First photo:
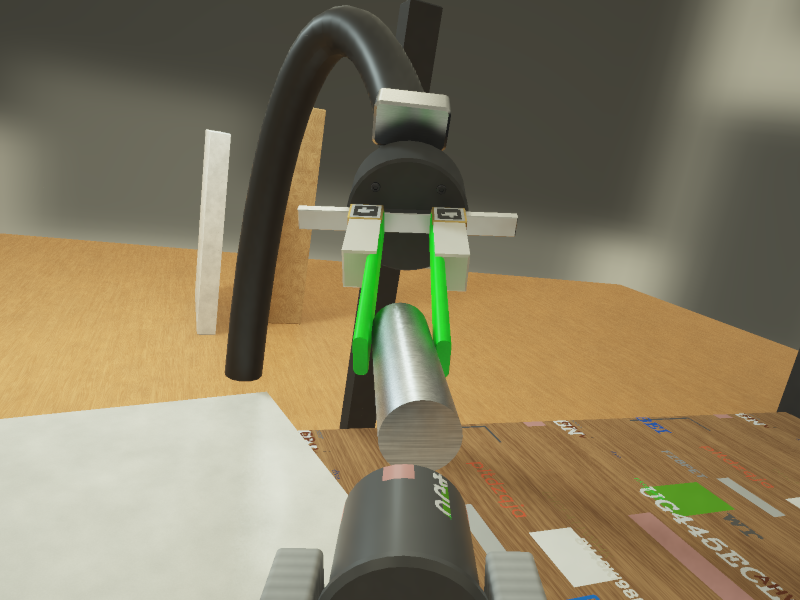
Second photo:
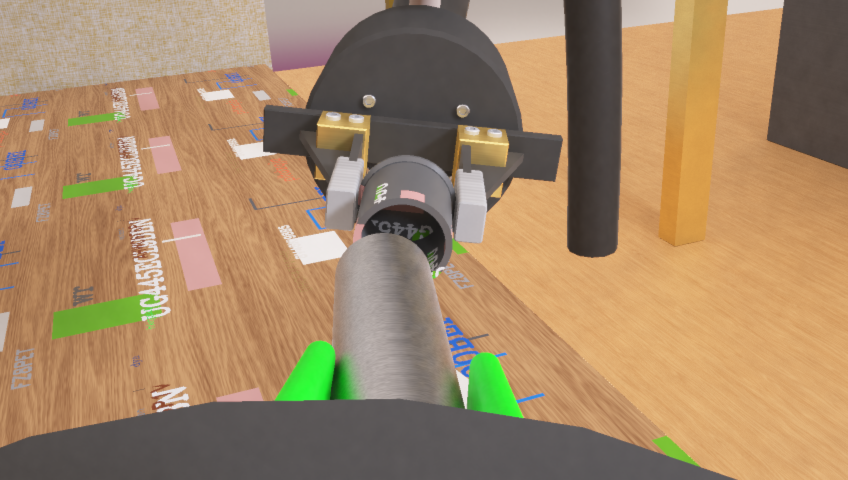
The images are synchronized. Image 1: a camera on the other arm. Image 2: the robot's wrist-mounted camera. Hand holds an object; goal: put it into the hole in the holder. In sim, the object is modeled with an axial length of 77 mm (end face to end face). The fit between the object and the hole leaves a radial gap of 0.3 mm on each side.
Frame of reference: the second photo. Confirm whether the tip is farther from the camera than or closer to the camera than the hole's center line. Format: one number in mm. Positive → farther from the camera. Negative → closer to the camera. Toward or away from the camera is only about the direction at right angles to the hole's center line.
-4.4
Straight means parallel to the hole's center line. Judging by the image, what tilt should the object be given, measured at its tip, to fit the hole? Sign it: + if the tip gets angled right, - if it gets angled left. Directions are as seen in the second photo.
5.2°
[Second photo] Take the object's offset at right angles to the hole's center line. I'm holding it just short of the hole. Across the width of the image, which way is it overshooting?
To the left.
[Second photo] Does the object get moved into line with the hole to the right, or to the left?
right
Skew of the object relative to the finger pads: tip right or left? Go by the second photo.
Left
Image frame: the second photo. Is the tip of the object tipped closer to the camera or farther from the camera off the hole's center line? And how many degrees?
Farther, 5.8°
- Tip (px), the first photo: [420, 437]
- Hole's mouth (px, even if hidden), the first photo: [404, 520]
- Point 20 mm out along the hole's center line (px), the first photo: [405, 471]
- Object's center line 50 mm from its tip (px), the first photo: [404, 358]
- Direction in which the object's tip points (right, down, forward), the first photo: [0.07, 0.32, -0.94]
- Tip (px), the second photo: [383, 278]
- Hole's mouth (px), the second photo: [402, 244]
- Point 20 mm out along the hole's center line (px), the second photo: [399, 278]
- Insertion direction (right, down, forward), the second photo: [0.02, -0.43, 0.90]
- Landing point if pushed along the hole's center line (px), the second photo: [389, 227]
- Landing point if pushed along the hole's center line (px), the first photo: [423, 502]
